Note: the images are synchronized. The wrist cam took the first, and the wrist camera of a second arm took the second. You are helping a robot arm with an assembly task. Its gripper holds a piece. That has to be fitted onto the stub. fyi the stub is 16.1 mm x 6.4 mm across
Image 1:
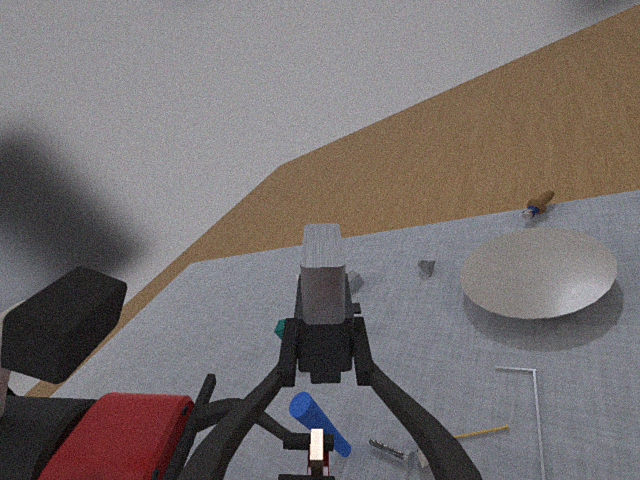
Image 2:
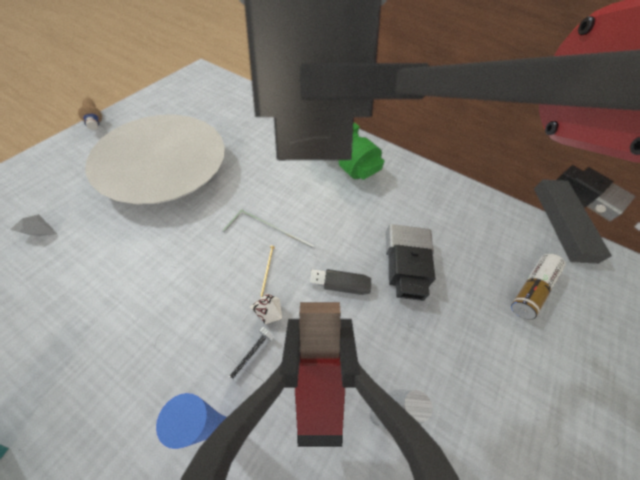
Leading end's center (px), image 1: (325, 363)
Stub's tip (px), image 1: (316, 443)
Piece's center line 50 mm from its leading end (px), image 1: (322, 271)
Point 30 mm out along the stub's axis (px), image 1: (314, 406)
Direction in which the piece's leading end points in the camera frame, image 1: [0.03, 0.91, 0.42]
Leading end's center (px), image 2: (314, 156)
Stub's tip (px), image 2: (320, 307)
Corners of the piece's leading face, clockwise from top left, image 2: (280, 151), (347, 151), (352, 160), (275, 161)
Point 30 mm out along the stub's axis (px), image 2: (320, 240)
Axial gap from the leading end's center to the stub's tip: 57.8 mm
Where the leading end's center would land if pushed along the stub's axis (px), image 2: (315, 298)
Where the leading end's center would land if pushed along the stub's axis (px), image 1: (327, 440)
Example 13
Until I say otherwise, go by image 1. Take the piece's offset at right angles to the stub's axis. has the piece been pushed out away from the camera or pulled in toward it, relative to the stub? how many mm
pushed out away from the camera, 1.6 mm
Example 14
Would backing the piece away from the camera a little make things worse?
Yes
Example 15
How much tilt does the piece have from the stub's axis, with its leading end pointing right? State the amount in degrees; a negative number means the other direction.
0
